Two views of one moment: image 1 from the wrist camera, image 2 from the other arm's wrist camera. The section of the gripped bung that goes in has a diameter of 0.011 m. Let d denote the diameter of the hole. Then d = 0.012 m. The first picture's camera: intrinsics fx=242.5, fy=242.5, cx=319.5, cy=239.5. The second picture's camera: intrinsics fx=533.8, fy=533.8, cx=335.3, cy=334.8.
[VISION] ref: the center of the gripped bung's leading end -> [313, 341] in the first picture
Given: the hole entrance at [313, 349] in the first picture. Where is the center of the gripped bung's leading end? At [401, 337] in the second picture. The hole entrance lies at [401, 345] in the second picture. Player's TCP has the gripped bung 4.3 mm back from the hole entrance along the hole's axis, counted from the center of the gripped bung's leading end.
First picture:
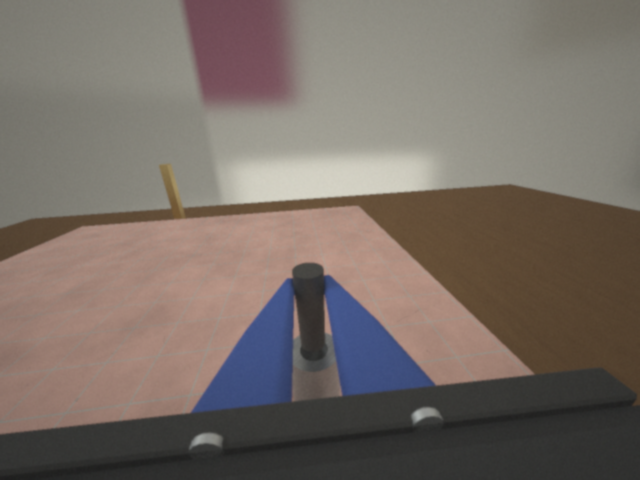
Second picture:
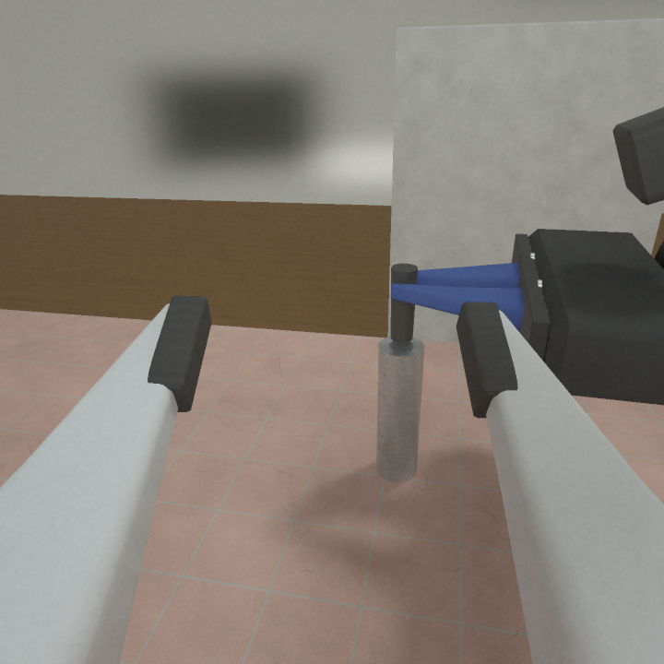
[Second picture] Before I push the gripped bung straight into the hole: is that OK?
Yes. It's lined up and straight, so slide it straight in.
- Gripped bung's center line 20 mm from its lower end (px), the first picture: [310, 302]
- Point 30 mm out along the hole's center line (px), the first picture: [309, 290]
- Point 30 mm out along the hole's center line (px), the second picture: [403, 286]
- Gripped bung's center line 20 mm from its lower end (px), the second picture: [403, 298]
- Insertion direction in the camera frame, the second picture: [0.02, 0.89, 0.45]
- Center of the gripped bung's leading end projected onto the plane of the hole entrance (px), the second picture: [401, 345]
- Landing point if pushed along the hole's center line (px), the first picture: [313, 349]
